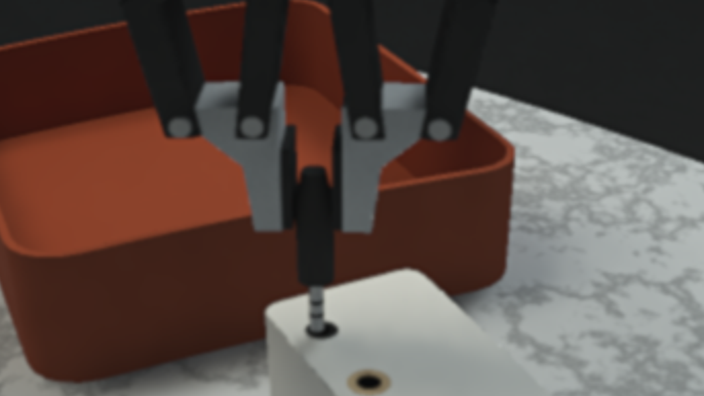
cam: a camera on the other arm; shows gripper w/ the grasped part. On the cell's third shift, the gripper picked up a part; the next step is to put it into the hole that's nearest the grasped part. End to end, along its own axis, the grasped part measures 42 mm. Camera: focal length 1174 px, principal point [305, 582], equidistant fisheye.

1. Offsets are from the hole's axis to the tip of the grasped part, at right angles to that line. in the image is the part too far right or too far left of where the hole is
too far left
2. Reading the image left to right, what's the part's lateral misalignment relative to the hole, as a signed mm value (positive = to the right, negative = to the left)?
-1.2 mm
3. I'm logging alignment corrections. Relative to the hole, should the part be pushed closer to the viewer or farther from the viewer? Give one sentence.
It should be pushed farther from the viewer.
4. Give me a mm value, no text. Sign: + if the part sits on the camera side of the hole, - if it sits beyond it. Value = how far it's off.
2.4
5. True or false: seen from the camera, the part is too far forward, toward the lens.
True
